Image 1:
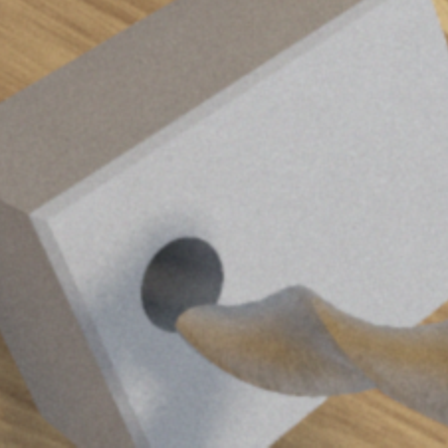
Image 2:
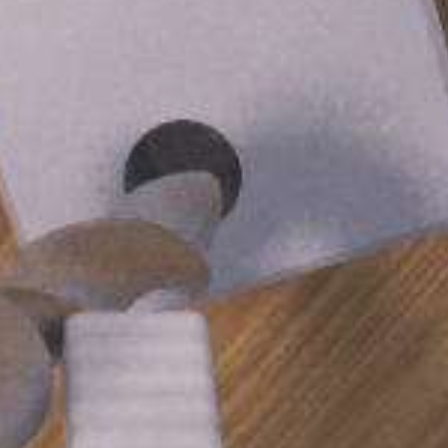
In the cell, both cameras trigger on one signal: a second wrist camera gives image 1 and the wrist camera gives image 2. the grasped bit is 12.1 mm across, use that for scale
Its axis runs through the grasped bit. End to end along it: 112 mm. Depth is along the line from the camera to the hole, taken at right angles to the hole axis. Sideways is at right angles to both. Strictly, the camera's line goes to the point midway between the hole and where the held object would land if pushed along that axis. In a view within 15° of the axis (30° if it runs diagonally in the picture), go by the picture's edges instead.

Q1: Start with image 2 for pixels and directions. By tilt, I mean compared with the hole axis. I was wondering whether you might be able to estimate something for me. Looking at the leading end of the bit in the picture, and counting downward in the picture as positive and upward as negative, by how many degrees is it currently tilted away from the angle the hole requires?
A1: +4°

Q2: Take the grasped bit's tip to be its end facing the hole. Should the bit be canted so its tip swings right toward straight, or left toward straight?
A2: Left

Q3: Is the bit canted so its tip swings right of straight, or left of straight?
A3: Right

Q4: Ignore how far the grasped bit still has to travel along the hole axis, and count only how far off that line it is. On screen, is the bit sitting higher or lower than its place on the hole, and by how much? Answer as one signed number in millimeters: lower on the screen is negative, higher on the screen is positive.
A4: -2.5 mm

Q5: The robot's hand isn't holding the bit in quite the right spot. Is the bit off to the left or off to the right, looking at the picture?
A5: It's off to the right.

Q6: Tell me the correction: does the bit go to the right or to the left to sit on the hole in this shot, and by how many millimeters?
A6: To the left, 1.4 millimeters
